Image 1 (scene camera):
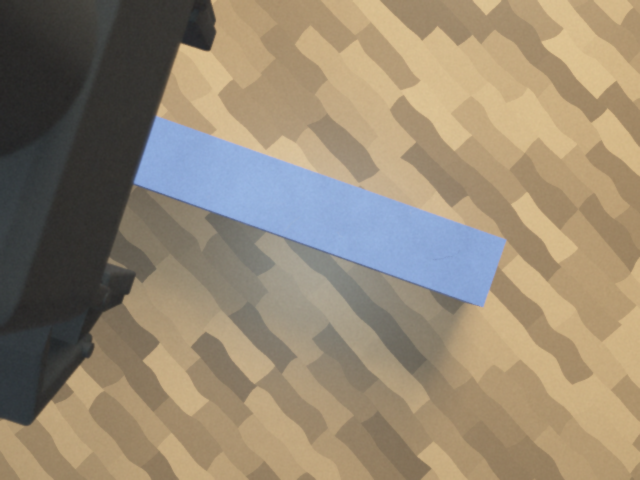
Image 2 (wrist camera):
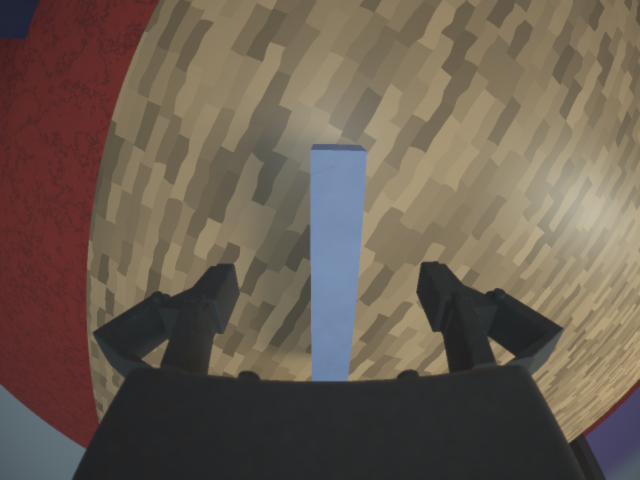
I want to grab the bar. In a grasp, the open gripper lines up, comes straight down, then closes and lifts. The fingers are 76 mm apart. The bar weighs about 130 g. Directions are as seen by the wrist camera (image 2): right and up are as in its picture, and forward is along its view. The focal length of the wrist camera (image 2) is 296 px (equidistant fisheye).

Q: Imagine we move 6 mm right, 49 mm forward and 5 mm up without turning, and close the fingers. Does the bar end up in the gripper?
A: No
